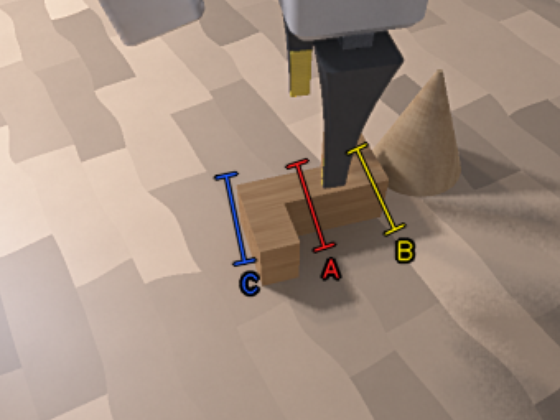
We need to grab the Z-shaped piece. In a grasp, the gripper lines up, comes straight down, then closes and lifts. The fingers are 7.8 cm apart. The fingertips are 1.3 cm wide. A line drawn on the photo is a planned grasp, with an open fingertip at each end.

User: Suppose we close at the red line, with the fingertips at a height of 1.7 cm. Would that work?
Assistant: Yes.
